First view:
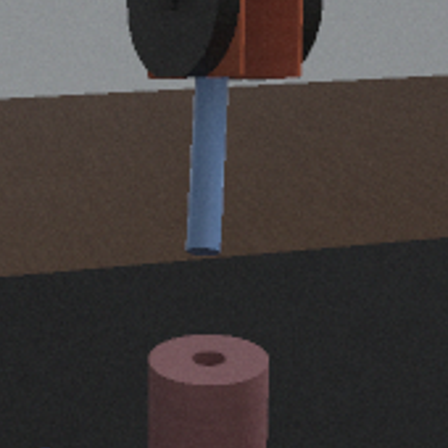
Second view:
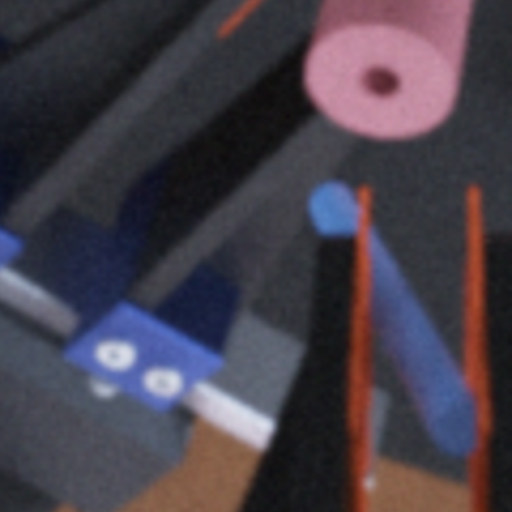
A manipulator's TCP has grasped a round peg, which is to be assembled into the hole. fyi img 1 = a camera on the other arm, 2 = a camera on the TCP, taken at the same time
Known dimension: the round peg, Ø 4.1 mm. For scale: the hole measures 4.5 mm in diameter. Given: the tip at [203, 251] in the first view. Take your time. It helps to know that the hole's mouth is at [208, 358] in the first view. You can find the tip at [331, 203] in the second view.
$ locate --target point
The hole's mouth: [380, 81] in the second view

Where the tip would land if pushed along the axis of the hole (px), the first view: [202, 368]

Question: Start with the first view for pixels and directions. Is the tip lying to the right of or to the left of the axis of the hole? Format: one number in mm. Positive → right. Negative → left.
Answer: -0.8

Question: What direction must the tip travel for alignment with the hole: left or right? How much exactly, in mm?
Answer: 0.8 mm right

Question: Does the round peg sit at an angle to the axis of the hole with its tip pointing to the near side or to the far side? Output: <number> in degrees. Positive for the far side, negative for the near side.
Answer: -34

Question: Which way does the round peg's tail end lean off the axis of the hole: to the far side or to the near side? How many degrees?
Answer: 34 degrees to the far side

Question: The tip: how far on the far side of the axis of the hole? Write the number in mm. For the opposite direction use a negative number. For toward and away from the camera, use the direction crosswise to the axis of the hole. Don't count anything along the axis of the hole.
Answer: -3.1
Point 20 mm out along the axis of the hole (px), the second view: [349, 226]
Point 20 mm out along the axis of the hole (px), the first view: [210, 209]
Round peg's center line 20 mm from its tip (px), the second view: [378, 285]
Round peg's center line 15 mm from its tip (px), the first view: [209, 134]
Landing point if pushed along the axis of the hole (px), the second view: [356, 93]

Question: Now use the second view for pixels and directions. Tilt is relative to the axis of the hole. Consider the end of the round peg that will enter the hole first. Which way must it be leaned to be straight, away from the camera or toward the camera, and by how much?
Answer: Toward the camera, 30°
